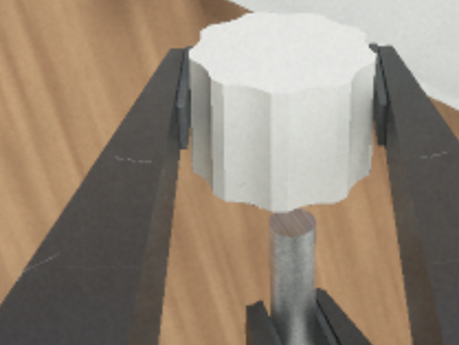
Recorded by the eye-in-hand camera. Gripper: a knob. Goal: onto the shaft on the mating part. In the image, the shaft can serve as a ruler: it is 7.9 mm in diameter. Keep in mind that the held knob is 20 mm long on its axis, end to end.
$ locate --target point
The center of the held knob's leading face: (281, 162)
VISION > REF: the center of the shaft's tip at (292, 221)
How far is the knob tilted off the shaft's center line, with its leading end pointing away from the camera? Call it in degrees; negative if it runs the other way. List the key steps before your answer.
If it were straight, the knob would be seen about 56° from end-on
It's seen about 58° from end-on
Its back end leans 58 - 56 = 2° farther from the camera, so its leading end points closer to the camera
=> -2

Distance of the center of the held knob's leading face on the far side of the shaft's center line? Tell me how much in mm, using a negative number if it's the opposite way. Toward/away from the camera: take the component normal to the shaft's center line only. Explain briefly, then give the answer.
Leading end at (281, 162), shaft at (292, 221)
Gap along the axis ≈ 14.6 mm
Pushed straight on, it lands at (282, 236)
Its miss has a component of 14.6 px closer to the camera
Scale that way ≈ 3.8 px/mm
Offset = 14.6 / 3.8 = 3.8 mm
=> -3.8

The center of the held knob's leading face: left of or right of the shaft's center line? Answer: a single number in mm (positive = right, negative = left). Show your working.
Leading end at (281, 162), shaft at (292, 221)
Gap along the axis ≈ 14.6 mm
Pushed straight on, it lands at (282, 236)
Its miss has a component of 9.8 px left
Scale that way ≈ 6.08 px/mm
Offset = 9.8 / 6.08 = 1.6 mm
=> -1.6
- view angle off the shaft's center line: 53 degrees
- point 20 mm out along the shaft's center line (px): (291, 119)
